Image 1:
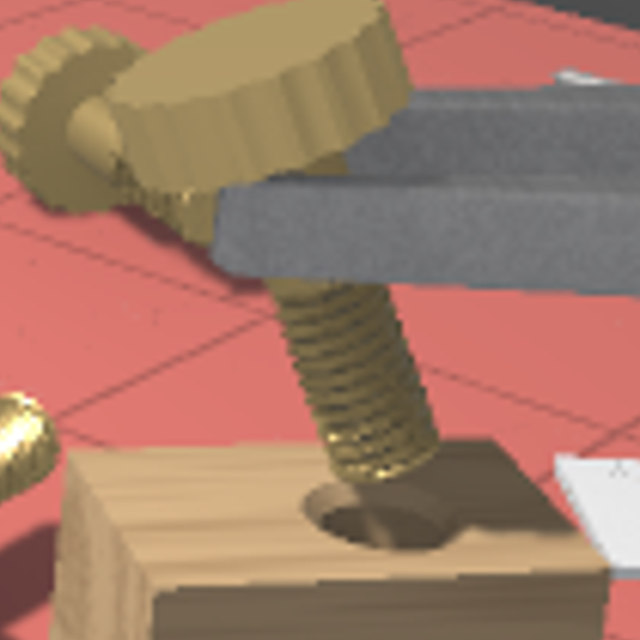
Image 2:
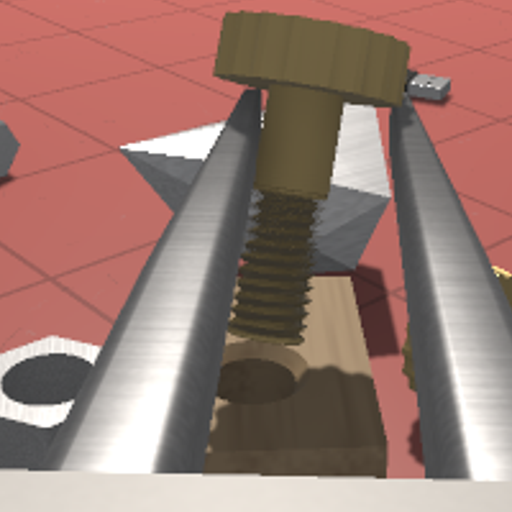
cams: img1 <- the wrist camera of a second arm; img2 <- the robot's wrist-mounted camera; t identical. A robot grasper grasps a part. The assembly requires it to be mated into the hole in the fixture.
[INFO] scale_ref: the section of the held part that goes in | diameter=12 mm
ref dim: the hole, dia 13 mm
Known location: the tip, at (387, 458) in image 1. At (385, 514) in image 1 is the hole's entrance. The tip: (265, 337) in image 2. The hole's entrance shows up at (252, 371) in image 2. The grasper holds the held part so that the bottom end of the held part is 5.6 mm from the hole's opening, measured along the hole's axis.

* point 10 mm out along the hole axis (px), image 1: (397, 425)
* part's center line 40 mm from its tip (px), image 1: (262, 101)
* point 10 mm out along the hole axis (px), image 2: (254, 310)
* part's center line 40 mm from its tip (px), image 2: (310, 69)
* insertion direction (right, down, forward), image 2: [-0.05, 0.96, 0.27]
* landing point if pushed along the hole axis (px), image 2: (264, 371)
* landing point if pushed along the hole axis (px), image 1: (380, 507)
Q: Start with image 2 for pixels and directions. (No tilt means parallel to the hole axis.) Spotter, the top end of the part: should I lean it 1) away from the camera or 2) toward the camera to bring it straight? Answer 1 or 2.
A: 2
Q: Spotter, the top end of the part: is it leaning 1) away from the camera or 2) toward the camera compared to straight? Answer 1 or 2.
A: 1
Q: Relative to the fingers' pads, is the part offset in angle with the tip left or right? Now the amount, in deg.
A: left, 8°
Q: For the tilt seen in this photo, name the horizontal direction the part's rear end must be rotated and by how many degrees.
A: Left, 8°
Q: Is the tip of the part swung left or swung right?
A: It's swung left.
